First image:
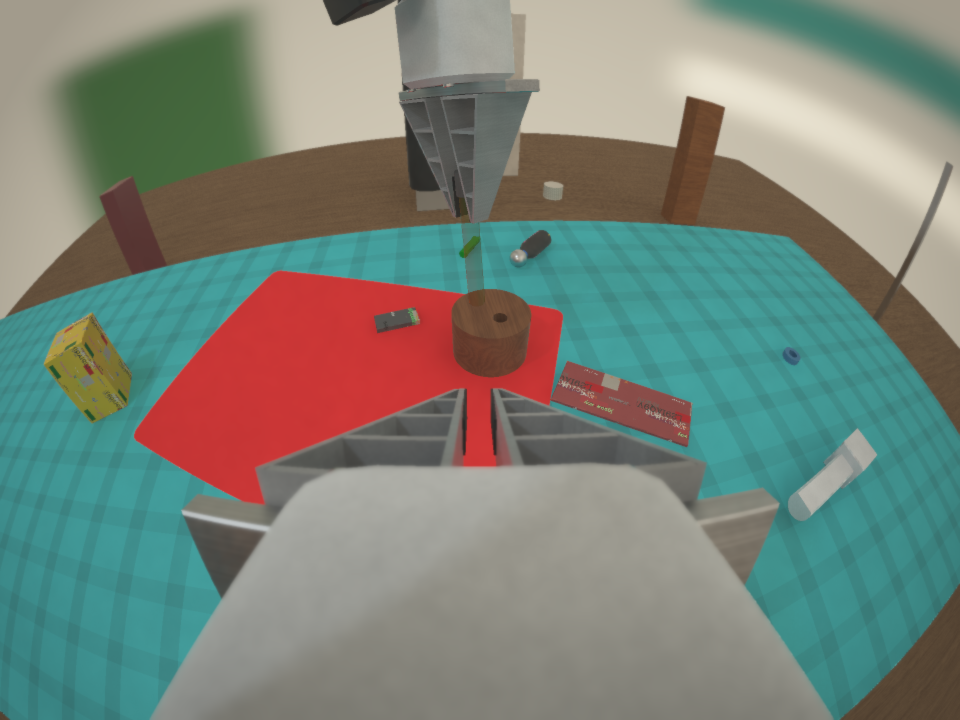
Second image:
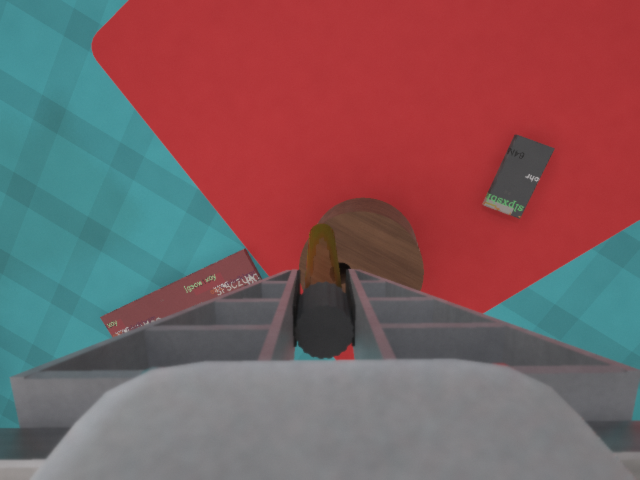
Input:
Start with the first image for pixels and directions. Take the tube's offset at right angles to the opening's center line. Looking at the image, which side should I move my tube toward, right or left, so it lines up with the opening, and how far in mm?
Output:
Right, 16 mm
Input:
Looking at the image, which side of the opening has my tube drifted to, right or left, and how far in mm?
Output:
Left, 16 mm
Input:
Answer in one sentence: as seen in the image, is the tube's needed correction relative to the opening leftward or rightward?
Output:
Its needed correction is rightward.
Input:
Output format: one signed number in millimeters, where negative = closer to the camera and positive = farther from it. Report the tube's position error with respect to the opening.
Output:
-21
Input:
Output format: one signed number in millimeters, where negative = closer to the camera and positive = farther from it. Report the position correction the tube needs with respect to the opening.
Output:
21
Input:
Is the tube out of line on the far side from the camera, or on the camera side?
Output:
On the camera side, 21 mm.
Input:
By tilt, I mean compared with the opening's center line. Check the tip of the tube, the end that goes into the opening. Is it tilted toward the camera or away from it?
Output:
Toward the camera
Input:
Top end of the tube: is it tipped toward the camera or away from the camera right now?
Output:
away
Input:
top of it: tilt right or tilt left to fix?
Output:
right
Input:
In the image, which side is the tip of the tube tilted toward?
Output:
Right
